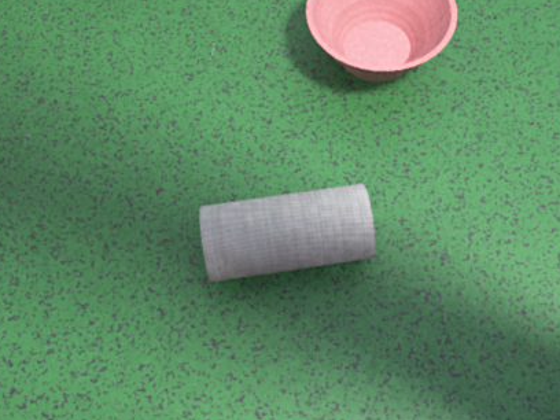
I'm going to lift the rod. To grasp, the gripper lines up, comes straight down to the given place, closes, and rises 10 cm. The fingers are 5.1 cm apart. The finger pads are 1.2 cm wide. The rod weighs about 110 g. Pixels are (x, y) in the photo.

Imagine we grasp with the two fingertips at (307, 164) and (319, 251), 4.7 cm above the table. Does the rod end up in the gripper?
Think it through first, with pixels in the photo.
Way in: clear.
Between the pads: nothing. They close 0.5 cm short of it.
Answer: No.
